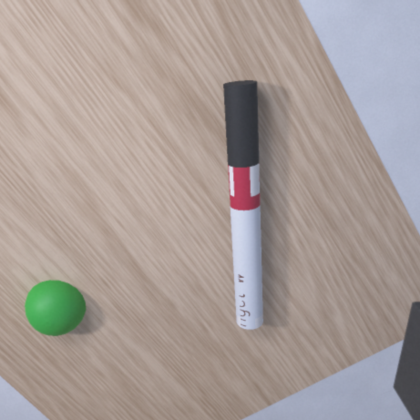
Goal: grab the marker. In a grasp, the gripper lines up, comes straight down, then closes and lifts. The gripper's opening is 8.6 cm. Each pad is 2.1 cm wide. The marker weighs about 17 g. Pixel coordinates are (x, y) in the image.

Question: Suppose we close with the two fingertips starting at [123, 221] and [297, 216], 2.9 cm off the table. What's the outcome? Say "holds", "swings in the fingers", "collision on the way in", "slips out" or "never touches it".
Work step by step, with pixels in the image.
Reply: Way in: clear.
Between the pads: nothing. They close 1.3 cm short of it.
Answer: never touches it
